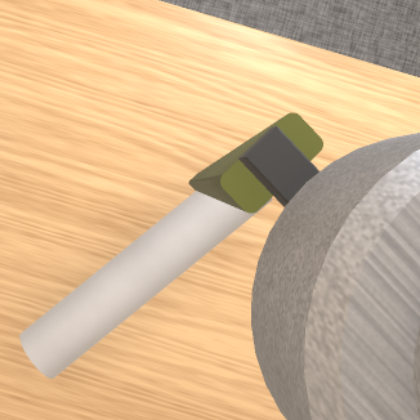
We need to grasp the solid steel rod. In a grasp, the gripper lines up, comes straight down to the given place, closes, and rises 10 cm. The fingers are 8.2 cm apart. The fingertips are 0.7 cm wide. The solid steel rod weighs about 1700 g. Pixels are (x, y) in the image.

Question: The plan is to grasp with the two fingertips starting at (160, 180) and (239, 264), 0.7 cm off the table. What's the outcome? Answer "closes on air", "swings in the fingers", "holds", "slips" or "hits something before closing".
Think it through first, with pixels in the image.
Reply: Way in: clear.
The fingers overlap it by 3.1 cm from their tips.
Width at the pads: 3.8 cm
Once gripped, the pads press on it about 5° from head-on.
Weight: about 1700 g
Center of mass: (145, 267), 5.0 cm horizontally from the middle of where it's gripped
That's more twist than the pads can resist.
Answer: swings in the fingers
